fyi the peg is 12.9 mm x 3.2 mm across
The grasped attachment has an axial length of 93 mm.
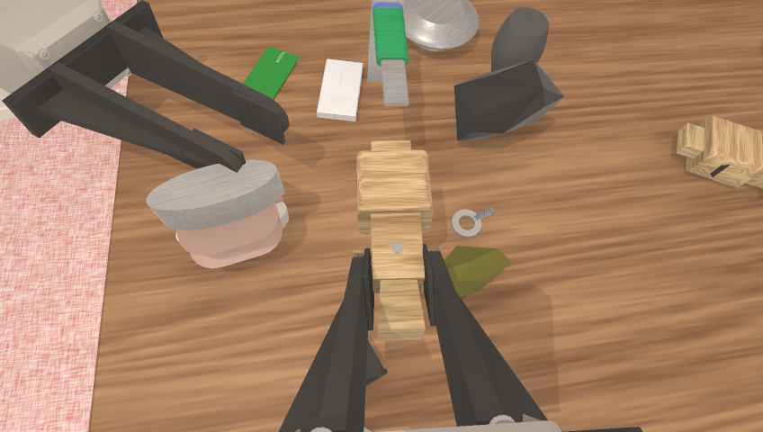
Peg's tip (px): (396, 104)
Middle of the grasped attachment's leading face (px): (390, 146)
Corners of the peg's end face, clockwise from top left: (384, 101), (409, 101), (408, 106), (384, 106)
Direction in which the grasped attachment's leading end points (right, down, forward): [-0.03, -0.88, 0.47]
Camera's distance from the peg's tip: 23.6 cm
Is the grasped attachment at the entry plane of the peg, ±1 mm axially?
No
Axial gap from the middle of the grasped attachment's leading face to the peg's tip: 22.3 mm
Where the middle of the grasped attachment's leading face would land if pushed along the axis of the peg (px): (387, 110)
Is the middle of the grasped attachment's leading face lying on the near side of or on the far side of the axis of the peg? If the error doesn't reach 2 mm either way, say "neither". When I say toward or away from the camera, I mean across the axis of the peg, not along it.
Far side
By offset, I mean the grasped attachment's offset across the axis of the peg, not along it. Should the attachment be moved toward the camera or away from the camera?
toward the camera
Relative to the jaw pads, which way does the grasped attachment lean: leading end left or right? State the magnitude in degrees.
1.4 degrees right
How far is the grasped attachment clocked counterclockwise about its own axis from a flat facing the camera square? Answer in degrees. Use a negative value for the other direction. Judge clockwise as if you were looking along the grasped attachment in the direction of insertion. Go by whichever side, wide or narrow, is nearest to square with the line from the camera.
-3.8
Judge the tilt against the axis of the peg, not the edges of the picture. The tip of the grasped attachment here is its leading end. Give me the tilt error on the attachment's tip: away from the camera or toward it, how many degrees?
Away from the camera, 2.1°
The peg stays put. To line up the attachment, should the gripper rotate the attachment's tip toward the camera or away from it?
Rotate the tip 2.1° toward the camera.
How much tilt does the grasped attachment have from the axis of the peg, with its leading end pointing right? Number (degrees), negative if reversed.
1.4
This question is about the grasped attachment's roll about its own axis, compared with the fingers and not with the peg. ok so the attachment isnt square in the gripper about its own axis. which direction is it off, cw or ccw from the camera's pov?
cw
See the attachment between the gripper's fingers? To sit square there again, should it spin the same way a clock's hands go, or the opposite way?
It should spin the opposite way to a clock's hands, by 4.3°.
